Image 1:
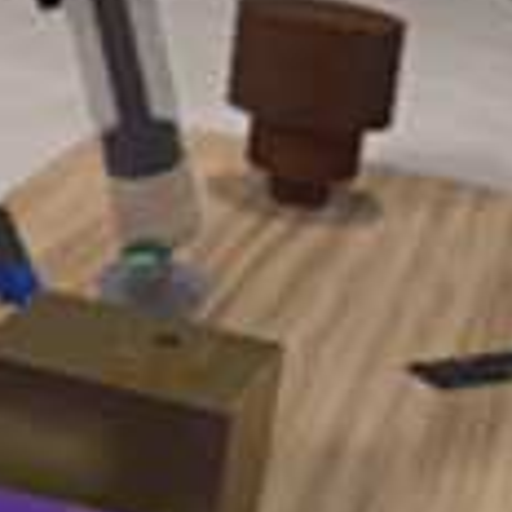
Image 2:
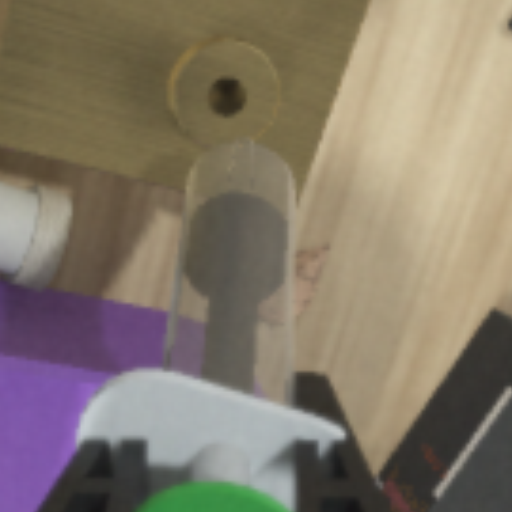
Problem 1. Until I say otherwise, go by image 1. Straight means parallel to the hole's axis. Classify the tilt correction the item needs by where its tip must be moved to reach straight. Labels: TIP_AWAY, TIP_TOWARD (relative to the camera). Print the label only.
TIP_TOWARD
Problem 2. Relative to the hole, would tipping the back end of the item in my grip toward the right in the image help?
Yes
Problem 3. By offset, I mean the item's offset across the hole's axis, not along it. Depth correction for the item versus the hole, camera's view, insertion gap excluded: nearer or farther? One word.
farther
